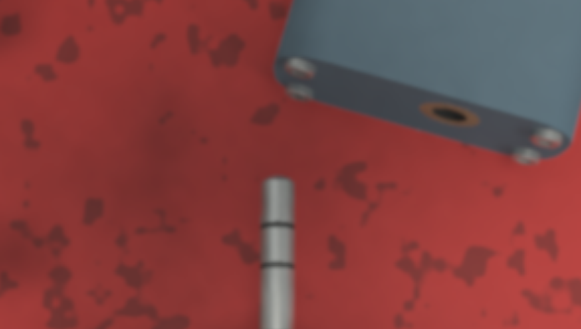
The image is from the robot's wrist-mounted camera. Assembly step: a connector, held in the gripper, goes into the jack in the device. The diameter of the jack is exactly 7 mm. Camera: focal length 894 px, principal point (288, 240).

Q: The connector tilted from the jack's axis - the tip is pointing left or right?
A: left
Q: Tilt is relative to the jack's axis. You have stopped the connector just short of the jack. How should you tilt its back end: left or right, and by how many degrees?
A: Left, 16°
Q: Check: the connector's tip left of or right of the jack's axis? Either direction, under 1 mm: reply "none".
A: left
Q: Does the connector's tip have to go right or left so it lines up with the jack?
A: right
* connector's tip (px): (278, 179)
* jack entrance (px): (449, 114)
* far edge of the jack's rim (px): (446, 119)
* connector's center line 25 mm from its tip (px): (277, 310)
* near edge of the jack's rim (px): (452, 109)
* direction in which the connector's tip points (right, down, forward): [0.00, -0.97, 0.23]
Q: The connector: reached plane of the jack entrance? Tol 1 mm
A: no
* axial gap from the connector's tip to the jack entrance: 21 mm
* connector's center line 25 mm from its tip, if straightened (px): (239, 306)
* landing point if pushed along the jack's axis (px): (309, 75)
